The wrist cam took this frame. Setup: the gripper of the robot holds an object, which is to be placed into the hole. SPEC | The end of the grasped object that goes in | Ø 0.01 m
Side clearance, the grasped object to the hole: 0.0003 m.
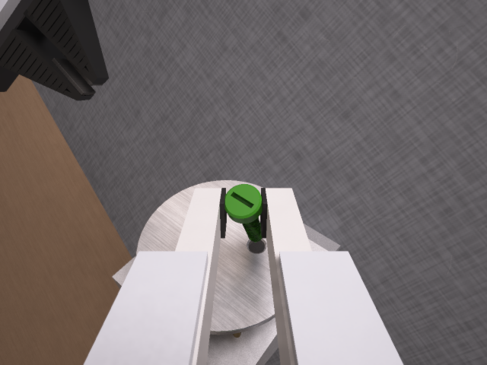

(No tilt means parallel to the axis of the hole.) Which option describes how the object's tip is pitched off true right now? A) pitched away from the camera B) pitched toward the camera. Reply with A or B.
A

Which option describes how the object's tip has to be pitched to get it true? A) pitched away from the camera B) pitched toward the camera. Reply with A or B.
B

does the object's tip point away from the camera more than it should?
yes

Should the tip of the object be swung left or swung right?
It should be swung left.

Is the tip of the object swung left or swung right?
It's swung right.
